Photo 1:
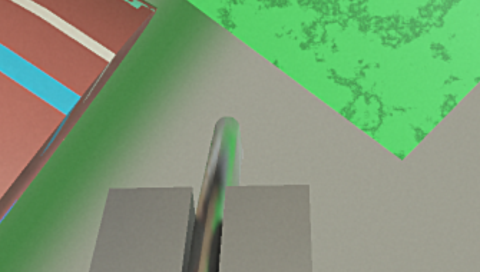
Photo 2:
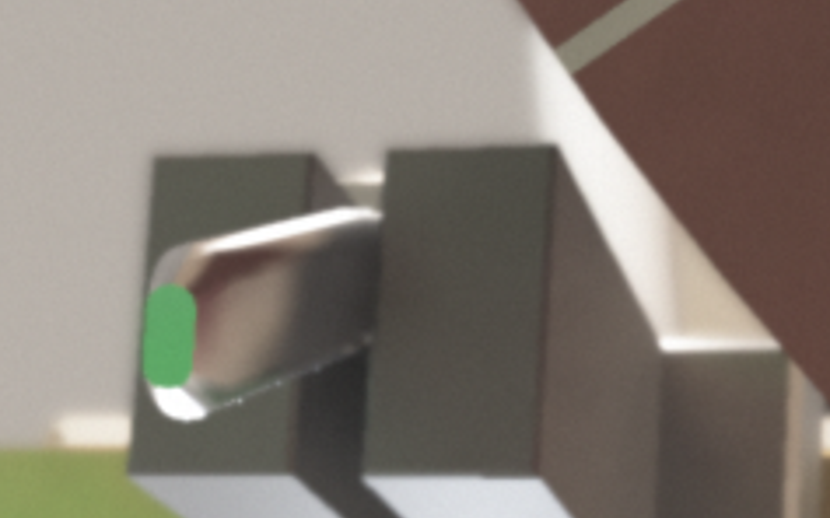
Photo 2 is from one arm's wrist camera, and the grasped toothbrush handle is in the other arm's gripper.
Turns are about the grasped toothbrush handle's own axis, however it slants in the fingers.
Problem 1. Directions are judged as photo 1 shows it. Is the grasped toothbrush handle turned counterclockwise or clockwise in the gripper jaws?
counterclockwise

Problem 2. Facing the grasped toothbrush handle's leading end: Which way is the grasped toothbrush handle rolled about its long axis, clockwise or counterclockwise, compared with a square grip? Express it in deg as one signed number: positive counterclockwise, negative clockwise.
-5
